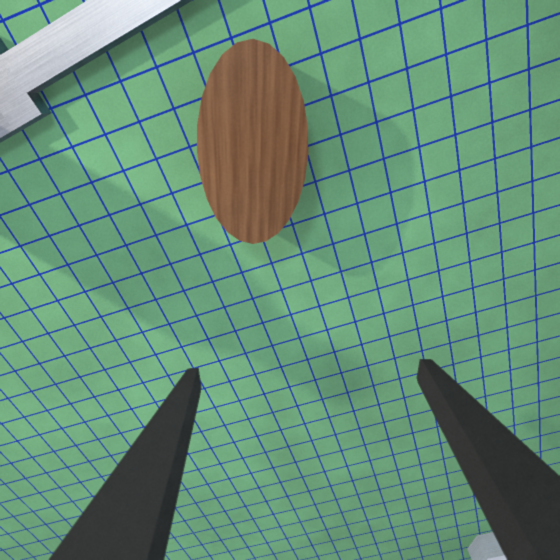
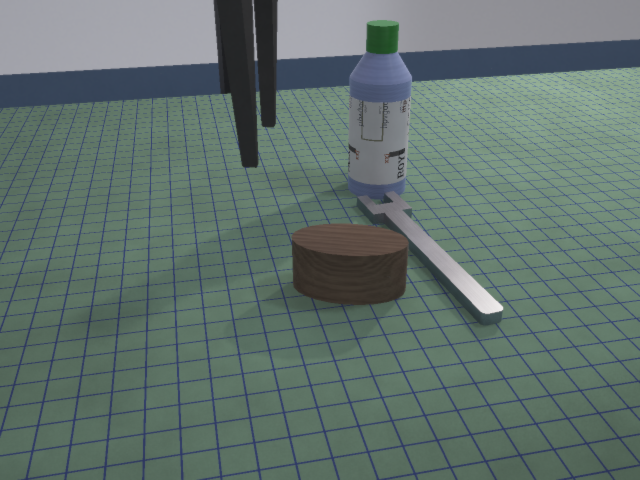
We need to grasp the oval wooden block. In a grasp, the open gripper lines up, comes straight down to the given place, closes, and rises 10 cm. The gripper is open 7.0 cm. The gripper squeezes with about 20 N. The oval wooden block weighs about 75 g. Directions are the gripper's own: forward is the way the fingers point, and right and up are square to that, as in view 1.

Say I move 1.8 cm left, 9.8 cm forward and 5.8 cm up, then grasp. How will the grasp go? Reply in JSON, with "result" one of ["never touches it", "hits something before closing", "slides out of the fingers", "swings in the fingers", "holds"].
{"result": "holds"}

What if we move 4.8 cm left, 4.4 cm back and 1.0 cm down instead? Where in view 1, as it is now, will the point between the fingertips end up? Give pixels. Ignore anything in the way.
(118, 543)

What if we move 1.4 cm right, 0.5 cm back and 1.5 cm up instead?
(358, 343)

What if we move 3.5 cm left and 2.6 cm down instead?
(207, 434)

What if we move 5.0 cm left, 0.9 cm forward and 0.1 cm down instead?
(160, 363)
